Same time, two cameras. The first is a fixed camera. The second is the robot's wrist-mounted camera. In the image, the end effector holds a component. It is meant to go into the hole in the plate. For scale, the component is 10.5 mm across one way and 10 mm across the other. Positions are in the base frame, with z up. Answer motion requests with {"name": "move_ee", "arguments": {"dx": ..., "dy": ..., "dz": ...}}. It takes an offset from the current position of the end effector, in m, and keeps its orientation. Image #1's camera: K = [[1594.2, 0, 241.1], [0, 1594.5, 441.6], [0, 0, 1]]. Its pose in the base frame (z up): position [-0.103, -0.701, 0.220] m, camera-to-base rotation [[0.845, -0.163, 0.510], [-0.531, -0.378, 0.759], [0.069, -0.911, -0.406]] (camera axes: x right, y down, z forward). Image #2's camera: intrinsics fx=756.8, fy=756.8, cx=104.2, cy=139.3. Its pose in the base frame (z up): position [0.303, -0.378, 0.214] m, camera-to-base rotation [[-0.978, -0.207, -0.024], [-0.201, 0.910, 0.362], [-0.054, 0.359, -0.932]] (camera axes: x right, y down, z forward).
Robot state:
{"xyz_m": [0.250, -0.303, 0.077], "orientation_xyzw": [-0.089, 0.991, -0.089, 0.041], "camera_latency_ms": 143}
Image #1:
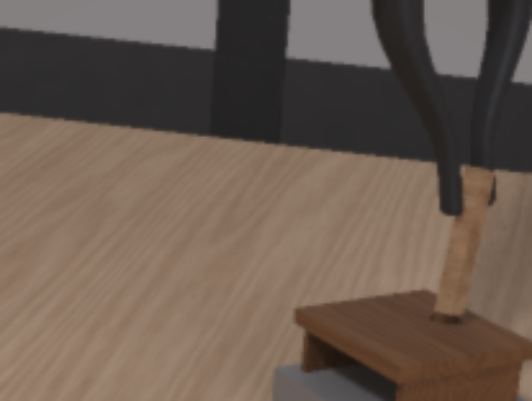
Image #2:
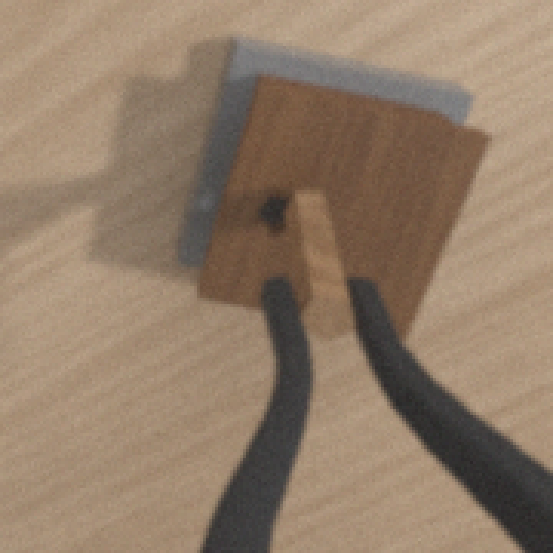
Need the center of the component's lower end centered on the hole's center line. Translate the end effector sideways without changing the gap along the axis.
{"name": "move_ee", "arguments": {"dx": 0.005, "dy": 0.006, "dz": 0.000}}
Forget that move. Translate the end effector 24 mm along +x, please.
{"name": "move_ee", "arguments": {"dx": 0.024, "dy": 0.000, "dz": 0.000}}
